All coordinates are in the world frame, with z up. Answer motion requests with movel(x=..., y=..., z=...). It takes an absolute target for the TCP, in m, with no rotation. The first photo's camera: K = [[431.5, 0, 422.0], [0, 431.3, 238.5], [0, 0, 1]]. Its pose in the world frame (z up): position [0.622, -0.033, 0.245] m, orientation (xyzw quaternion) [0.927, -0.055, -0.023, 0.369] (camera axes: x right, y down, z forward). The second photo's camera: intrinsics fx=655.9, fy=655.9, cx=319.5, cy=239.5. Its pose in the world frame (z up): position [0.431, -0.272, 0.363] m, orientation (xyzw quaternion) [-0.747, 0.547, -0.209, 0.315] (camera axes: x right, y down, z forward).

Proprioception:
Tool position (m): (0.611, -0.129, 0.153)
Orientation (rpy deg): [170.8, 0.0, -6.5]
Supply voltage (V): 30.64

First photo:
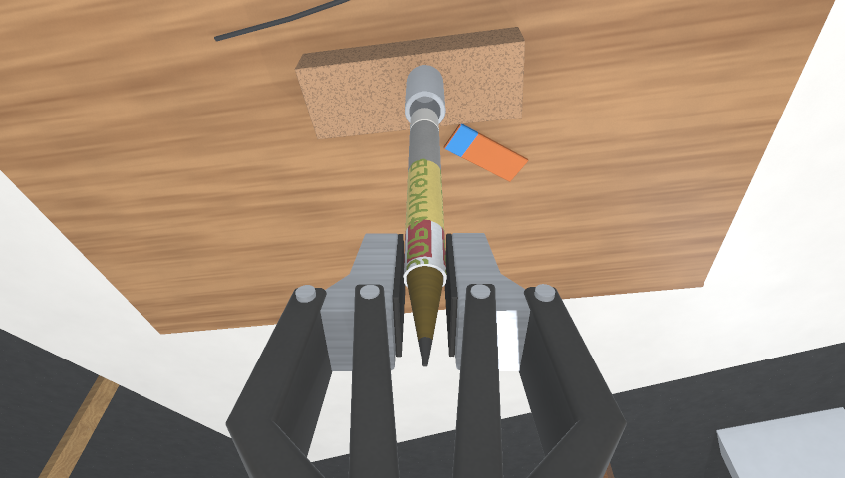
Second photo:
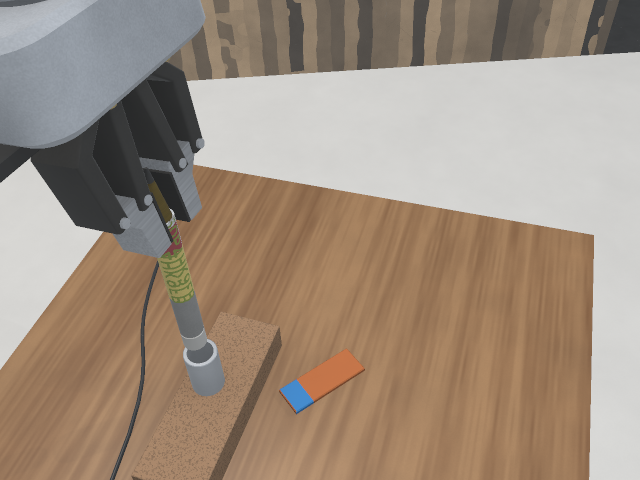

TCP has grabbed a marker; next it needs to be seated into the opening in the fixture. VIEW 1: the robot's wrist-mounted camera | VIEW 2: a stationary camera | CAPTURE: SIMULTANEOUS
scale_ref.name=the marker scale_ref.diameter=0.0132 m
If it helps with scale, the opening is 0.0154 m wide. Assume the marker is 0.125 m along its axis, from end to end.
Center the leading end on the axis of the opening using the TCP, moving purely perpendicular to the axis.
movel(x=0.611, y=-0.130, z=0.153)
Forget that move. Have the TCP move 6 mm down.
movel(x=0.611, y=-0.129, z=0.147)
